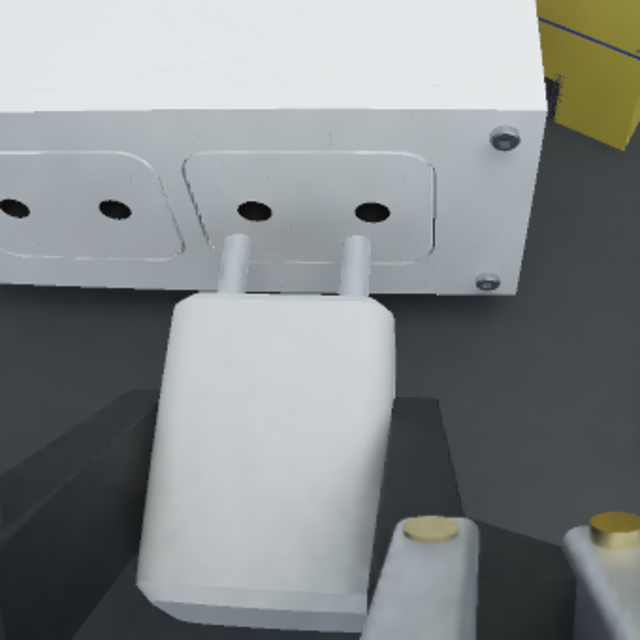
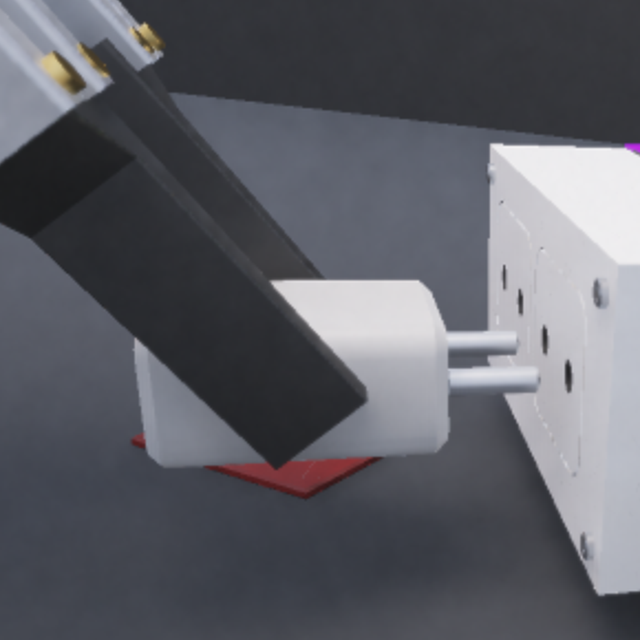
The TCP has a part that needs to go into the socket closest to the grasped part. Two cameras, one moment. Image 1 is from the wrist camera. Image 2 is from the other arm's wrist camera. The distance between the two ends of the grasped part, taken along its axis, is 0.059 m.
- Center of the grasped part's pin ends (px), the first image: (297, 239)
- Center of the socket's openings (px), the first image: (313, 212)
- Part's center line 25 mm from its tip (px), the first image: (283, 385)
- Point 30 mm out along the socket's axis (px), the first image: (298, 385)
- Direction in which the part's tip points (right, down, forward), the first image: [0.00, -0.81, 0.59]
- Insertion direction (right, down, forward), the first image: [0.00, -0.81, 0.59]
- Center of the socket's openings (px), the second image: (556, 357)
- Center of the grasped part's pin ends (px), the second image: (527, 360)
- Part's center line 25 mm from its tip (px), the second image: (377, 364)
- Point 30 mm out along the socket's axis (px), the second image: (375, 362)
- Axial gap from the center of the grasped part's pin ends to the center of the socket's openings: 4.5 mm
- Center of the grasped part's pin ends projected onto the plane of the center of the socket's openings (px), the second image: (553, 359)
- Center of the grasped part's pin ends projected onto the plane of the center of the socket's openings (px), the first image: (299, 216)
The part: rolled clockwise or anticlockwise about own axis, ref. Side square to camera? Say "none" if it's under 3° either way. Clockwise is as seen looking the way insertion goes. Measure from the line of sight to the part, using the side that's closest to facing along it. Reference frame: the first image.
Anticlockwise
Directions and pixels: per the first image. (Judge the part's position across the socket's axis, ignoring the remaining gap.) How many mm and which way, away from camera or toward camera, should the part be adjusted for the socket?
1.6 mm toward the camera.
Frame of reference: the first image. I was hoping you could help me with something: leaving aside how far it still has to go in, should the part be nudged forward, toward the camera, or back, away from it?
forward
